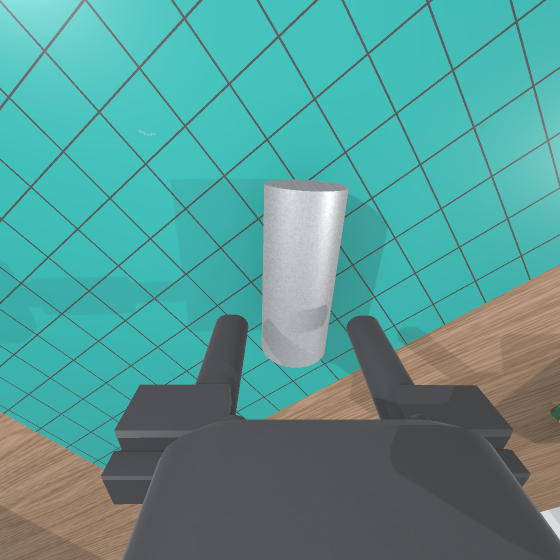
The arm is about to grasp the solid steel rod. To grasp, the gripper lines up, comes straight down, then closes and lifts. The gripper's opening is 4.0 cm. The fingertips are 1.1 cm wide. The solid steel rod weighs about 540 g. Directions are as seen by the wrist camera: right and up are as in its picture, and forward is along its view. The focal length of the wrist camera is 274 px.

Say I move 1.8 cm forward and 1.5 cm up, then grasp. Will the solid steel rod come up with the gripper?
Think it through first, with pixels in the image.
Open fingertips: (253, 287) and (337, 288)
Their height above the table: 1.4 cm
Way in: clear.
The fingers overlap it by 1.9 cm from their tips.
Width at the pads: 3.2 cm
Once gripped, the pads press on it head-on.
Weight: about 540 g
Center of mass: (298, 275), 0.7 cm horizontally from the middle of where it's gripped
The pads can hold that.
Answer: Yes

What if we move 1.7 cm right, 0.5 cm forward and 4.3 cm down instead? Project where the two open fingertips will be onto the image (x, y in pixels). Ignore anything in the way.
(290, 423) and (382, 423)

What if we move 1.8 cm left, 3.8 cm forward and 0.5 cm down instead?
(224, 322) and (296, 322)
